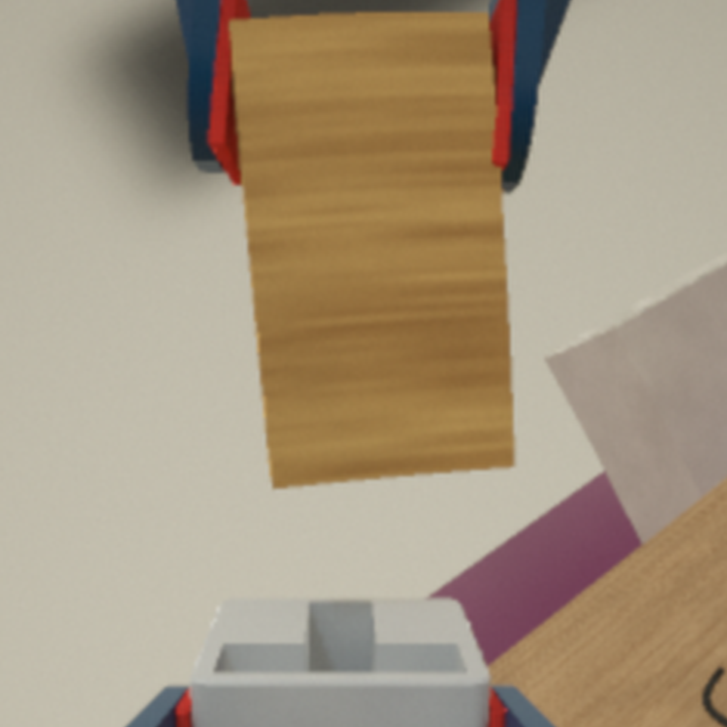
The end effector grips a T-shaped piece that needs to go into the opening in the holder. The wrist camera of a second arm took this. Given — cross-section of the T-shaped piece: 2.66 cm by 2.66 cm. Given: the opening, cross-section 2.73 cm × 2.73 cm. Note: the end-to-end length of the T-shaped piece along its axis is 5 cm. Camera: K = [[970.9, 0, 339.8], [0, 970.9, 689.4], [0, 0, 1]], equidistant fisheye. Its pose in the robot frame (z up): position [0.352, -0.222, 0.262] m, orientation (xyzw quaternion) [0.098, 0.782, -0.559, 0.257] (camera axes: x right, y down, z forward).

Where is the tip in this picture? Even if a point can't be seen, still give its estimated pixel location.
(378, 456)
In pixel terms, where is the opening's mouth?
(340, 633)
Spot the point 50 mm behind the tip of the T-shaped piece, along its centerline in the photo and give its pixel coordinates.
(345, 45)
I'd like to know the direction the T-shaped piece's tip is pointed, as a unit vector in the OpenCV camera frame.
[0.08, 0.91, 0.41]
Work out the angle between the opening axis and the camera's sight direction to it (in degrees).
72°
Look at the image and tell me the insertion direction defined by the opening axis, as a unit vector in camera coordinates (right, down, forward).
[0.00, 0.93, 0.36]
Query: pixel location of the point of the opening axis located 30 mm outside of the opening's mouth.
(340, 379)
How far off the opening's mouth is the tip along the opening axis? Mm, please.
20 mm
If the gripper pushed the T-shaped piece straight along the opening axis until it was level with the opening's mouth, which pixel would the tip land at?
(376, 617)
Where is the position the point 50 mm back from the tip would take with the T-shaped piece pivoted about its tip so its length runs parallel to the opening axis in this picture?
(379, 50)
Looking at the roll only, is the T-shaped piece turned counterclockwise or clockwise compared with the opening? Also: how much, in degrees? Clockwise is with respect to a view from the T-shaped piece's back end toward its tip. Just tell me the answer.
counterclockwise, 6°
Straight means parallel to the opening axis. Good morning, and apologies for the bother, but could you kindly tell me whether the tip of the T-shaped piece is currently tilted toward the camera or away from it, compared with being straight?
Away
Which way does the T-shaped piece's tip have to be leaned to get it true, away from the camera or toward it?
Toward
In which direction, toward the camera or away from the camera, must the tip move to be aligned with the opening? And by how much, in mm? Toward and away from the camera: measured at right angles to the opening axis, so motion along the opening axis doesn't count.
toward, 7 mm
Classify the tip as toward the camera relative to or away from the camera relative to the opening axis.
away
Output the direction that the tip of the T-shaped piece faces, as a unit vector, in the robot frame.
[0.45, -0.06, -0.89]
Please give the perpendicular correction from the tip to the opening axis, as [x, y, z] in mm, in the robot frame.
[3.1, 7.2, 1.9]
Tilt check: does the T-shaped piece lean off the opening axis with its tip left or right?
right
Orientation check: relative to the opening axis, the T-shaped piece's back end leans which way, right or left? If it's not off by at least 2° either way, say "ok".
left
